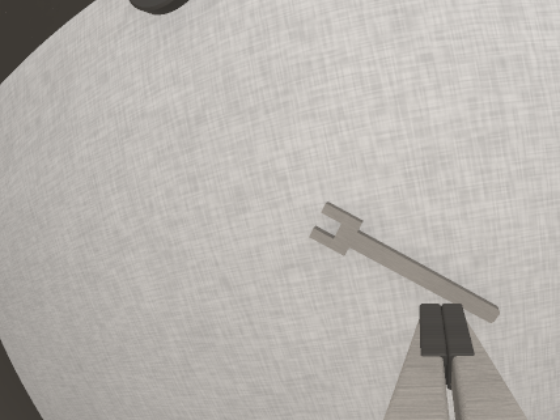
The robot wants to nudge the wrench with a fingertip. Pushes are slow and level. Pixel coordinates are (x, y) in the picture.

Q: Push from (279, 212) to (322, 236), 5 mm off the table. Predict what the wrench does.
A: It slides along with almost no turn.
